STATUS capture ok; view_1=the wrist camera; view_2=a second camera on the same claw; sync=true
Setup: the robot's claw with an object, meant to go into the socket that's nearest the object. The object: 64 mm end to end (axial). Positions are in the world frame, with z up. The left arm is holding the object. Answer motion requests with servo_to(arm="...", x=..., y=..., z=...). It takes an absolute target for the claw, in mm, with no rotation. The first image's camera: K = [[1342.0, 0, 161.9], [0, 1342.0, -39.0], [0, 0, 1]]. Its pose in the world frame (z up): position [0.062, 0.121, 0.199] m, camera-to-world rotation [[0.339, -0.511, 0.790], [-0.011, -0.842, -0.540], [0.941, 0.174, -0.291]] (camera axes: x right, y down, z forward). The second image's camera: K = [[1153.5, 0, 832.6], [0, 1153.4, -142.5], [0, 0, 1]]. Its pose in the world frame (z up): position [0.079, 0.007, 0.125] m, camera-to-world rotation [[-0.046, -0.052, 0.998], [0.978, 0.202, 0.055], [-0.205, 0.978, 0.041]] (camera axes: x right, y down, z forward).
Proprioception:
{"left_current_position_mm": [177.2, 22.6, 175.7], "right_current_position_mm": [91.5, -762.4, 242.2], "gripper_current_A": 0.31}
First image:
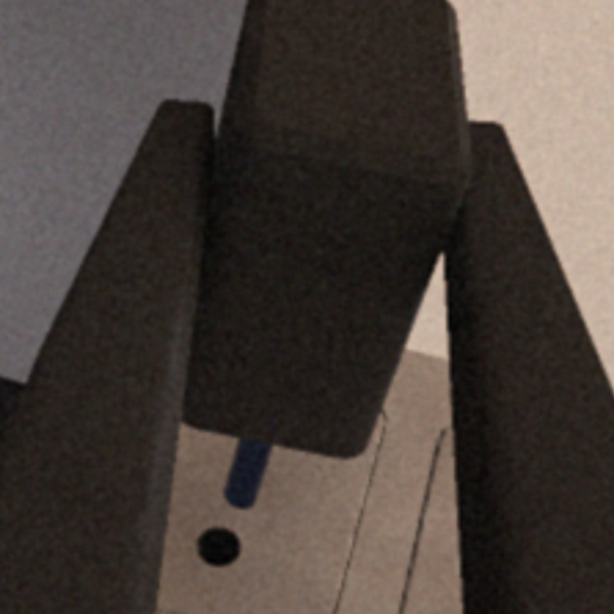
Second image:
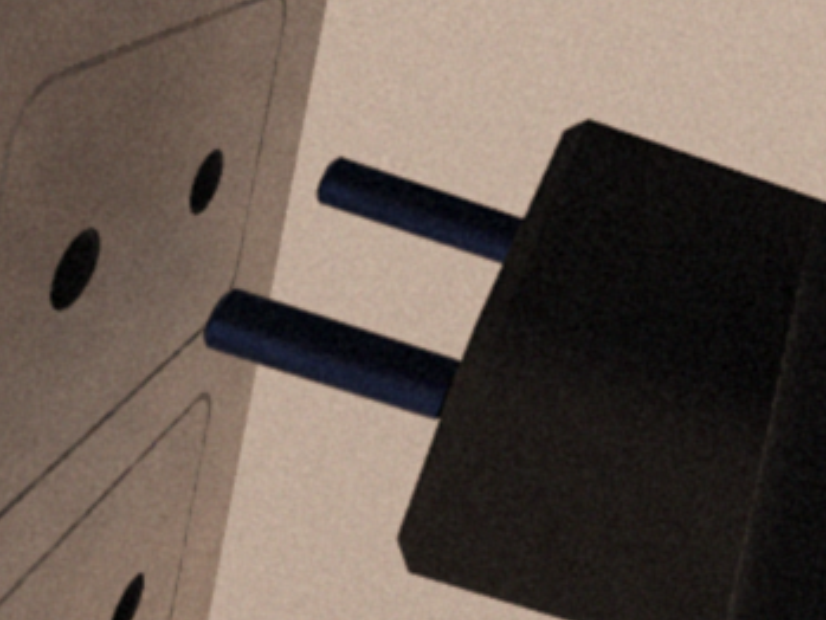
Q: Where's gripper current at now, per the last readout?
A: 0.31 A

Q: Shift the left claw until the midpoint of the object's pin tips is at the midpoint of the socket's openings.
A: servo_to(arm="left", x=176.2, y=12.8, z=175.6)
